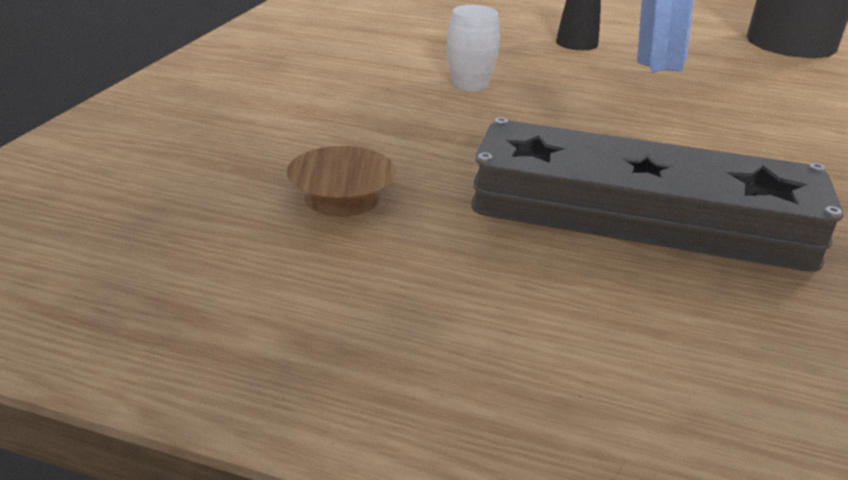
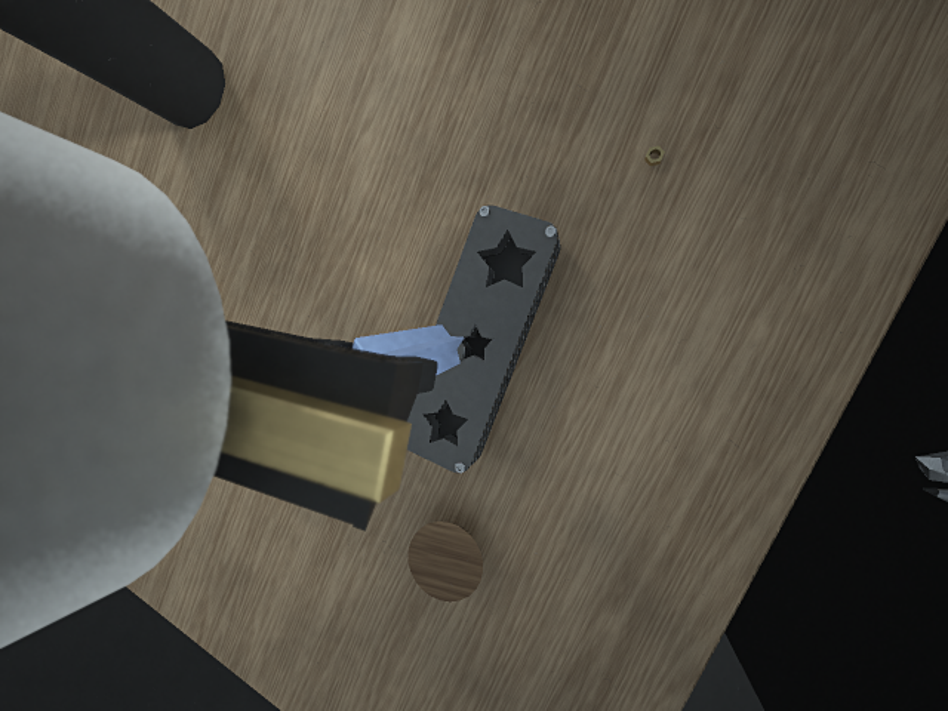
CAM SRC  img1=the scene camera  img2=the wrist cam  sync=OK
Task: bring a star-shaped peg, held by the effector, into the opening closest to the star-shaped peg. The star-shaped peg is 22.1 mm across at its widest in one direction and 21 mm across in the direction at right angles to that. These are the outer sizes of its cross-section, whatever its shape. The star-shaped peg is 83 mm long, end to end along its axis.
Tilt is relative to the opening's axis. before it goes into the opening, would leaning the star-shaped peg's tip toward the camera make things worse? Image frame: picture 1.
no
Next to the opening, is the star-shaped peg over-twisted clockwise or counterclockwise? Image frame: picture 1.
counterclockwise
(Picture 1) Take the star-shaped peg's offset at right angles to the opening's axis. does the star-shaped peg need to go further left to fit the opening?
no
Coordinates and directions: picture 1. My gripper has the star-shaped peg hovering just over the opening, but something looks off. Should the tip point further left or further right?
Further left.
